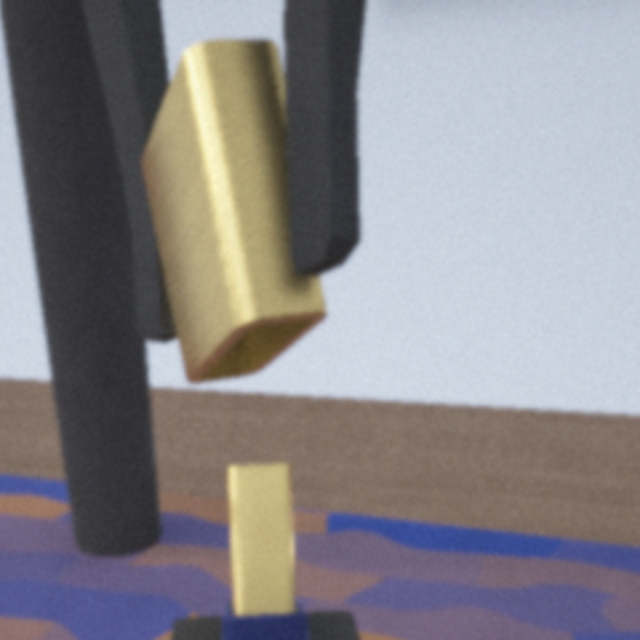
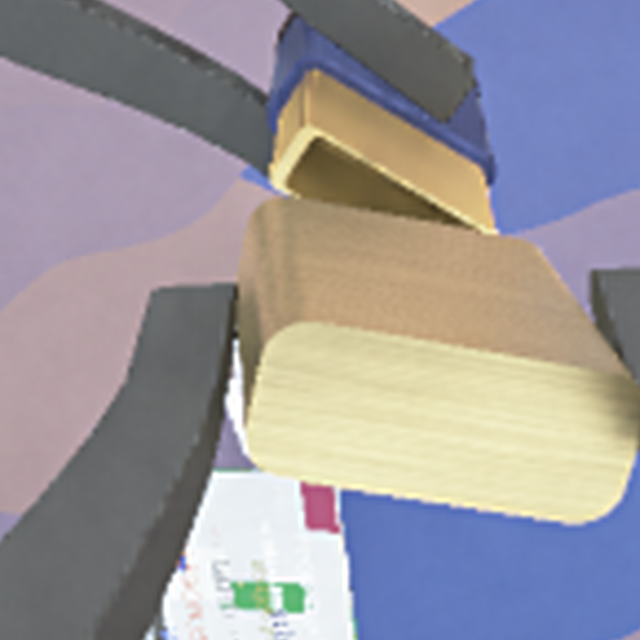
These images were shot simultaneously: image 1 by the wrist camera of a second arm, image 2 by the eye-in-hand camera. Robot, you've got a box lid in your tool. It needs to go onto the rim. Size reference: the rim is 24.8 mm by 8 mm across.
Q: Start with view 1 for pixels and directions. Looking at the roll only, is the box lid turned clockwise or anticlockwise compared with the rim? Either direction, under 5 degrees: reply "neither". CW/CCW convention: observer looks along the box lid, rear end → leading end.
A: Anticlockwise
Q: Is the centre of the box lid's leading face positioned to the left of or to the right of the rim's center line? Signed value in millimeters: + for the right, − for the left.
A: -0.2
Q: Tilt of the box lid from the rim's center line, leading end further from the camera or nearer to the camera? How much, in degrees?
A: 2 degrees nearer
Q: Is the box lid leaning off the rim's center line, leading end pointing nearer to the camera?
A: Yes
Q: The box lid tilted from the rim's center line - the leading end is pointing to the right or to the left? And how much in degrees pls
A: 9 degrees right
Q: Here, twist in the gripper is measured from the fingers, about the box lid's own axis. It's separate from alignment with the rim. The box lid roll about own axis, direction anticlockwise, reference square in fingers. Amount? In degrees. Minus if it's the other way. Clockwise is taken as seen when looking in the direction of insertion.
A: -15
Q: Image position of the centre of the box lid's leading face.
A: (251, 352)
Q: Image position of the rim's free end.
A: (257, 472)
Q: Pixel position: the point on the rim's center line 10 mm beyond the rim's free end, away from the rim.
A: (254, 399)
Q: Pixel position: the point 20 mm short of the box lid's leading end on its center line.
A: (222, 205)
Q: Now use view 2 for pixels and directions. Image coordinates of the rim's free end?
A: (384, 210)
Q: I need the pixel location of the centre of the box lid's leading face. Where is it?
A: (391, 279)
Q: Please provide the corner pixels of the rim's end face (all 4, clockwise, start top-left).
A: (305, 121), (502, 237), (459, 293), (266, 182)
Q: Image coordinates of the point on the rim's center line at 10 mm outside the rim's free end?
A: (386, 250)
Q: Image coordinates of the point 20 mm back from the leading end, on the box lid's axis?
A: (422, 361)
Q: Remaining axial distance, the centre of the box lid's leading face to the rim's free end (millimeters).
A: 16.3 mm
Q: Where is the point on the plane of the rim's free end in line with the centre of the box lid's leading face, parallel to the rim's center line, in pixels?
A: (388, 210)
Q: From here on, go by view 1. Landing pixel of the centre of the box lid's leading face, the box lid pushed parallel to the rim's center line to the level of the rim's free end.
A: (256, 472)
